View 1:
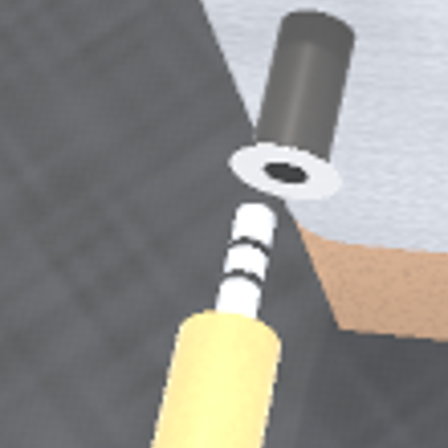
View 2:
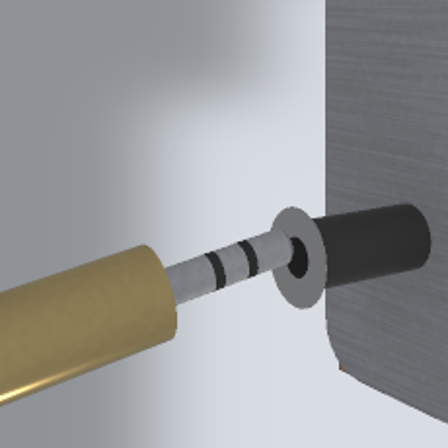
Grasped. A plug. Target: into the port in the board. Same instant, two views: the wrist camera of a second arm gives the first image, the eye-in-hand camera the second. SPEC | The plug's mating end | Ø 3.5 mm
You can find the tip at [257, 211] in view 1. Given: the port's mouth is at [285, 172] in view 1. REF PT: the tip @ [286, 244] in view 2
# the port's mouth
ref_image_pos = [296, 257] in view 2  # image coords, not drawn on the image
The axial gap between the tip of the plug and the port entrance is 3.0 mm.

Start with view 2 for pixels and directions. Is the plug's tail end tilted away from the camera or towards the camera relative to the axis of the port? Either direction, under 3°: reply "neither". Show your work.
If it were straight, the plug would be seen about 57° from end-on
It's seen about 64° from end-on
Its tail end leans 64 - 57 = 7° away from the camera, so its tip points towards the camera
So: away

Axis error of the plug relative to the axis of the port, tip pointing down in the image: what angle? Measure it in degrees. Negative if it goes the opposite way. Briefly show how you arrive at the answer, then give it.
Tip at [286, 244]
20 mm back along its center line: [92, 315]
If it were straight, that would be at [95, 278]
The difference has a component of 35.5 px down in the image
At about 11.87 px/mm, that's 35.5 / 11.87 = 3.0 mm
Its tail end leans asin(3.0 / 20) = 9° that way, so its tip points up in the image
So: -9

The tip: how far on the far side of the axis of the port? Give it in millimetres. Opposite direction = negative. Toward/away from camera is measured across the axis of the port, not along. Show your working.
View 2: tip at [286, 244], port at [296, 257]
View 1: tip at [257, 211], port at [285, 172]
Let g be the gap along the axis, d the offset away from view 2's camera, and s the offset downward in view 2
s ≈ -1.4 mm
In view 2 it looks 0.8 mm out along the axis: 0.83 g + 0.56 d = 0.8
In view 1 it looks 3.9 mm out along the axis: 0.9 g - 0.24 d - 0.36 s = 3.9
Solving: g = 3.0 mm, d = -3.0 mm
So: -3.0
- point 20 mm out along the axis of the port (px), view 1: [239, 378]
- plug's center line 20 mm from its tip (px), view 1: [217, 399]
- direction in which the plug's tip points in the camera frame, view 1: [0.09, -0.80, 0.59]
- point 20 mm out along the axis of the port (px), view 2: [114, 292]
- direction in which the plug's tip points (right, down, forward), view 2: [0.83, -0.18, 0.53]
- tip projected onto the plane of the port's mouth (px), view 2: [311, 240]
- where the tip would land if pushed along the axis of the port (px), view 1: [264, 182]

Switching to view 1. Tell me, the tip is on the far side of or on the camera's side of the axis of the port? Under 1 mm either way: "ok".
far side
